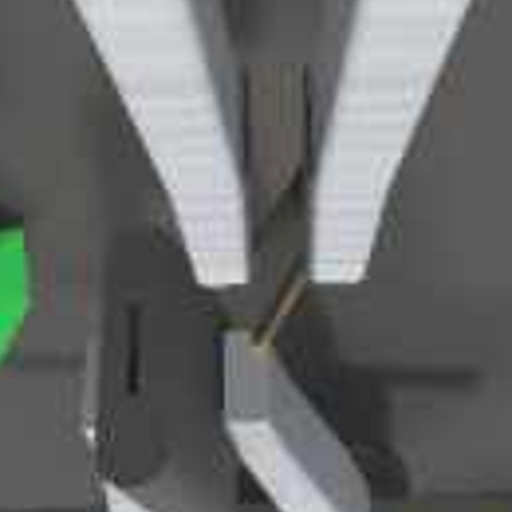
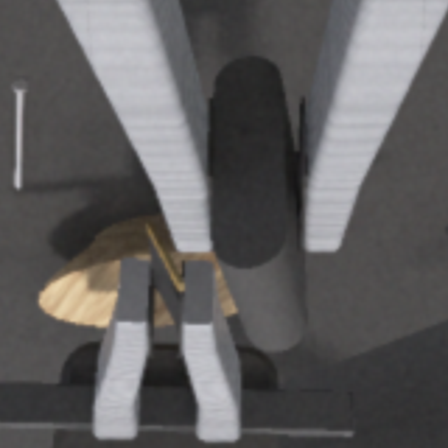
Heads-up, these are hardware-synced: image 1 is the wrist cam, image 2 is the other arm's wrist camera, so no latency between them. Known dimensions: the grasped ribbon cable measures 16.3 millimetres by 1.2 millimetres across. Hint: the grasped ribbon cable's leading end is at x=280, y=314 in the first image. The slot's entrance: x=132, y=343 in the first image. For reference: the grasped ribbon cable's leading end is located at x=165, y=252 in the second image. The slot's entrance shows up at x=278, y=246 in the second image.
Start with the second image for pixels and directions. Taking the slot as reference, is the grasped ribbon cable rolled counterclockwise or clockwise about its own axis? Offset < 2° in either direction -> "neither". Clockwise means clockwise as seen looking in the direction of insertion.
clockwise

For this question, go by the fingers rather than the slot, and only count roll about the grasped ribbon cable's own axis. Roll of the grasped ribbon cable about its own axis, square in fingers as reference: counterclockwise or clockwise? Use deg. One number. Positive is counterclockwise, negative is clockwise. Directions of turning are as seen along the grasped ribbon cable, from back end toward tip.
-28

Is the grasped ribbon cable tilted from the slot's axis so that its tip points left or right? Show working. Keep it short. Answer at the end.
Tip at x=165, y=252
30 mm back along its center line: x=166, y=303
If it were straight, that would be at x=194, y=309
The difference has a component of 23.7 px left
At about 4.07 px/mm, that's 23.7 / 4.07 = 5.8 mm
Its back end leans asin(5.8 / 30) = 11° that way, so its tip points right
So: right

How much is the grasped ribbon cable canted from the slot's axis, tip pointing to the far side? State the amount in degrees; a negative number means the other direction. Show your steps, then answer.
Tip at x=165, y=252
30 mm back along its center line: x=166, y=303
If it were straight, that would be at x=194, y=309
The difference has a component of 14.7 px to the far side
At about 3.59 px/mm, that's 14.7 / 3.59 = 4.1 mm
Its back end leans asin(4.1 / 30) = 8° that way, so its tip points to the near side
So: -8

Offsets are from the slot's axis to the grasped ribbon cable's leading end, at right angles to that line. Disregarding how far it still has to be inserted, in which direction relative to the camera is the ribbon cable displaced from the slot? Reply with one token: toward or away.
away

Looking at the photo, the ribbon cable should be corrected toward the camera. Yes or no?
Yes
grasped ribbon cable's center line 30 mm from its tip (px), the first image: x=277, y=213
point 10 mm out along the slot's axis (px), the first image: x=110, y=319
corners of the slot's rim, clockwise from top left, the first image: x=128, y=295, x=140, y=293, x=136, y=393, x=123, y=394
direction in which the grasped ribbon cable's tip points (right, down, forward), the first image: [0.02, 0.52, 0.86]
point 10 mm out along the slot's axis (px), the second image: x=284, y=267
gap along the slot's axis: 1.6 mm
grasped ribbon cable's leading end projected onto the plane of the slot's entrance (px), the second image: x=163, y=249
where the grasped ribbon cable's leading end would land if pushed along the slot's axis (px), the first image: x=282, y=318
